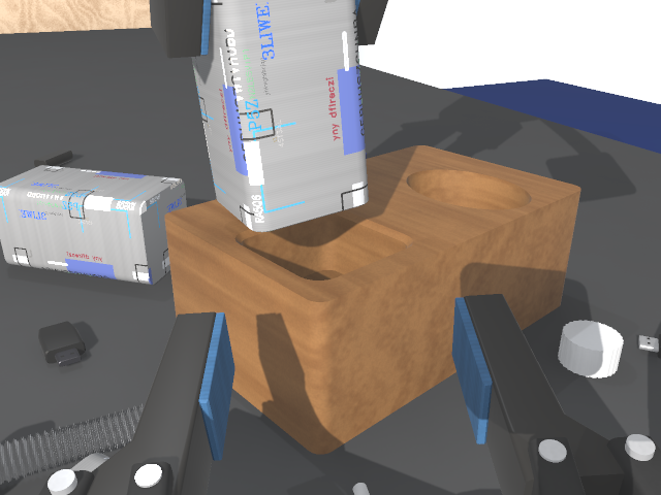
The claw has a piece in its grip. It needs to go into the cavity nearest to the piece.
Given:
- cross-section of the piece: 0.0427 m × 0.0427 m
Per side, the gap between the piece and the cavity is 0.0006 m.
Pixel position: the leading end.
(290, 200)
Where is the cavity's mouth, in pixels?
(323, 239)
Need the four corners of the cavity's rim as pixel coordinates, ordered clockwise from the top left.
(233, 237), (328, 206), (414, 241), (317, 281)
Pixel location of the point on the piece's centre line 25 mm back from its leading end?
(281, 129)
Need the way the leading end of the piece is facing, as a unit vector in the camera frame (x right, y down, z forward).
[0.09, 0.90, 0.42]
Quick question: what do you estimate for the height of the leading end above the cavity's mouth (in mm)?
11.0
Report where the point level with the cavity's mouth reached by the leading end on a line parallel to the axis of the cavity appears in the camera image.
(291, 229)
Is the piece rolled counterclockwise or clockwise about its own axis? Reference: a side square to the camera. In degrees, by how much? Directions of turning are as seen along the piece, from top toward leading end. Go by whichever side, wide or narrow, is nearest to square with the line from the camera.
22.2° counterclockwise
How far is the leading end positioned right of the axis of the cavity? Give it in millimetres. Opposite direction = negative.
-11.3
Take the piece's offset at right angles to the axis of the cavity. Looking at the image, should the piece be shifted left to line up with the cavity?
No
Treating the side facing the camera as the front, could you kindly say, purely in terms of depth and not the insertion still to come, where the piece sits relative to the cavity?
Behind it
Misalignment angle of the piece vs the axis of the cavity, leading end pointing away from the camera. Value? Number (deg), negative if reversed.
0.2
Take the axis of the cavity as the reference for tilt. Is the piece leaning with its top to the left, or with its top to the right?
Top to the left
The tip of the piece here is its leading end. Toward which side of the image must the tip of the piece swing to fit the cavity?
Left
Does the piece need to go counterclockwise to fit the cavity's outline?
Yes
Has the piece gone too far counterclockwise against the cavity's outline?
No
